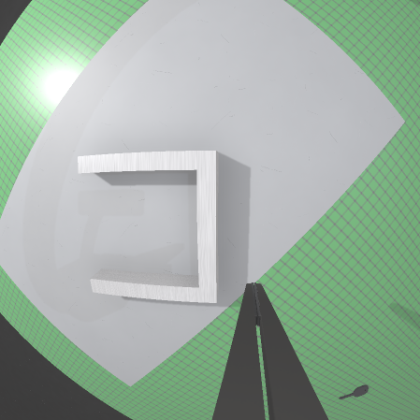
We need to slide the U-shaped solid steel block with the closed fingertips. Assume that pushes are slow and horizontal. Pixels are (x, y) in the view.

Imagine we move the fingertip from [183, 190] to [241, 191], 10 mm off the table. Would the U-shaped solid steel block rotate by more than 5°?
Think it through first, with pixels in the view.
In the view, it goes mostly right.
The center of mass is at [164, 227].
The push's line passes above the center of mass.
Pushing right, above the center of mass, turns it clockwise.
Answer: Yes.
